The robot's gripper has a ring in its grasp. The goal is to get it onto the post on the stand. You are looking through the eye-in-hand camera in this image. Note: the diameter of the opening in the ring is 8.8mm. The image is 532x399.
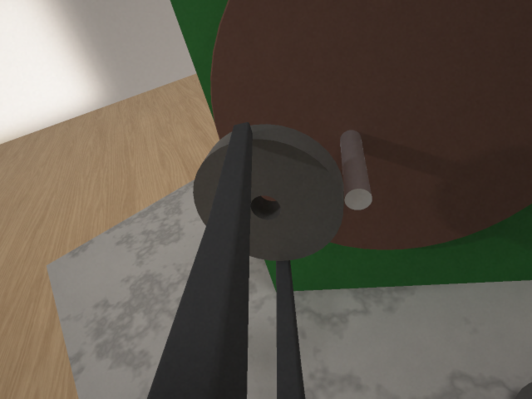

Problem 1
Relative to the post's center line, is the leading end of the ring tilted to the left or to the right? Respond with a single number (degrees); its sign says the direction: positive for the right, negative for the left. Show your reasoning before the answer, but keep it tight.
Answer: Leading end at (271, 189)
10 mm back along its center line: (265, 209)
If it were straight, that would be at (266, 210)
The difference has a component of 1.9 px to the left
At about 3.48 px/mm, that's 1.9 / 3.48 = 0.5 mm
Its tail end leans asin(0.5 / 10) = 3° that way, so its leading end points to the right
Final answer: +3
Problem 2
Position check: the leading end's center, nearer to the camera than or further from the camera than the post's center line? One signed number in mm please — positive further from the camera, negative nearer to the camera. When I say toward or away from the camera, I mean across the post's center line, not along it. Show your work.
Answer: Leading end at (271, 189), post at (358, 199)
Gap along the axis ≈ 2.8 mm
Pushed straight on, it lands at (272, 184)
Its miss has a component of 11.8 px nearer to the camera
Scale that way ≈ 2.6 px/mm
Offset = 11.8 / 2.6 = 4.5 mm
Final answer: -4.5
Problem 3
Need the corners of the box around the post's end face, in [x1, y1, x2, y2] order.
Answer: [344, 188, 372, 210]
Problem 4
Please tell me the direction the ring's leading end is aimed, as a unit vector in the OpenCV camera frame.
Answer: [0.19, -0.60, 0.78]
